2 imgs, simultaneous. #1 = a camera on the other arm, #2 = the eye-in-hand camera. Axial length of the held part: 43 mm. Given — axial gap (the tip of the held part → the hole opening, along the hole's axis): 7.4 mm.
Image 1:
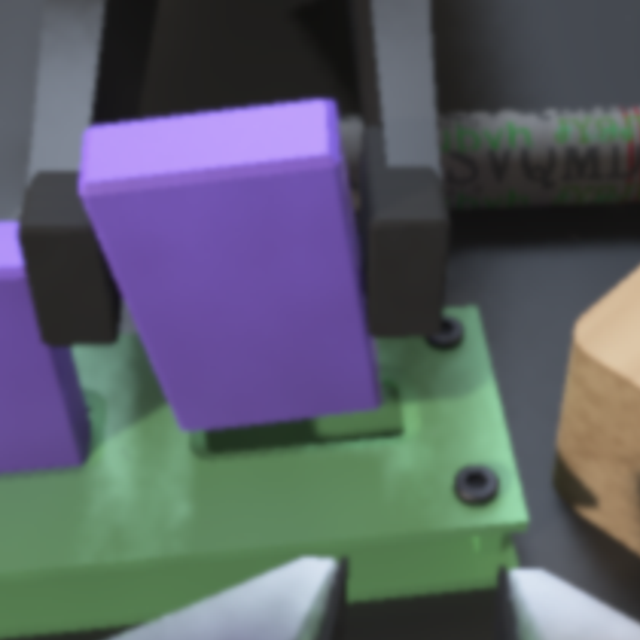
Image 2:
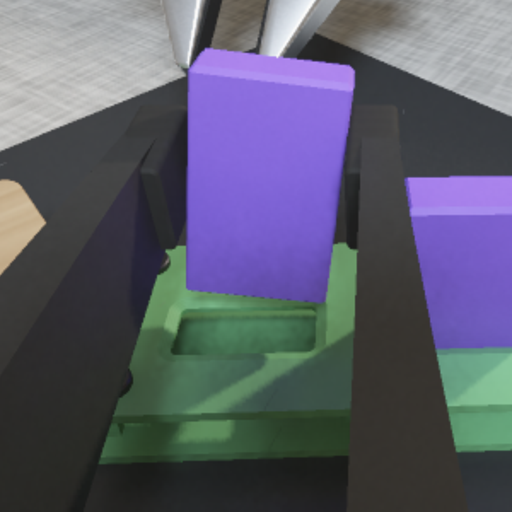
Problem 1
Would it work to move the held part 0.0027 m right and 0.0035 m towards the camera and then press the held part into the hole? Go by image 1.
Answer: Not yet. That move goes the wrong way. Tilt the held part's back end 6° right and 7° away from the camera, pivoting on its tip. Turn it 3° counterclockwise, as seen from its back end. Move the held part 0.0027 m right and 0.0035 m away from the camera. Then push it straight in.
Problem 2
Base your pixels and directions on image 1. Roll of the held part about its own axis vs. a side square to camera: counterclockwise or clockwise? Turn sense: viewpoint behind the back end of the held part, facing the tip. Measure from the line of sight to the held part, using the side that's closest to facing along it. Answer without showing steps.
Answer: Clockwise
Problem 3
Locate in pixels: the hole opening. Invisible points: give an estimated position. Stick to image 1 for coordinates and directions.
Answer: [303, 410]
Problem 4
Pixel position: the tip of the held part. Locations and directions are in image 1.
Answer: [281, 393]
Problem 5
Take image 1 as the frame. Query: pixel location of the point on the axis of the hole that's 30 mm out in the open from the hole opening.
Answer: [291, 234]
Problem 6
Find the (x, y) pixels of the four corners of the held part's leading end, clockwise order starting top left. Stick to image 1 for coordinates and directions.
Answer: [189, 380], [371, 358], [375, 407], [188, 429]
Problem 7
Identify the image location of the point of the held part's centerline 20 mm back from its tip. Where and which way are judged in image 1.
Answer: [251, 291]
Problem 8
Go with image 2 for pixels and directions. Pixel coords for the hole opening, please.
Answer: [245, 325]
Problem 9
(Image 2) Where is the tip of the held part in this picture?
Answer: [259, 282]
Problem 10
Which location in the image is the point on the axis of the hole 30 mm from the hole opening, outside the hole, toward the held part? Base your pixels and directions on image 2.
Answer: [230, 200]
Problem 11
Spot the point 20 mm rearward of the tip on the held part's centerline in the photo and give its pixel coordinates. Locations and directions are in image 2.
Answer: [266, 190]
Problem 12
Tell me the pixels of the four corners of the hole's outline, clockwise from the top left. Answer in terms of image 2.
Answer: [180, 305], [316, 302], [314, 348], [168, 351]
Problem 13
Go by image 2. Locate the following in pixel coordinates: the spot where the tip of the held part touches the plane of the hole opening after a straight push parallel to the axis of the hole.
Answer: [262, 310]
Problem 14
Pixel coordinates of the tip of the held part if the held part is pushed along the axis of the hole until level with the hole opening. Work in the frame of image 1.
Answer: [284, 432]
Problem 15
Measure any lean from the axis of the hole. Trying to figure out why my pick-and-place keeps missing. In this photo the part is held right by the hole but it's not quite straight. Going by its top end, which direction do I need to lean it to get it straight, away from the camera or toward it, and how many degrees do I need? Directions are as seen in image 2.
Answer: Toward the camera, 5°
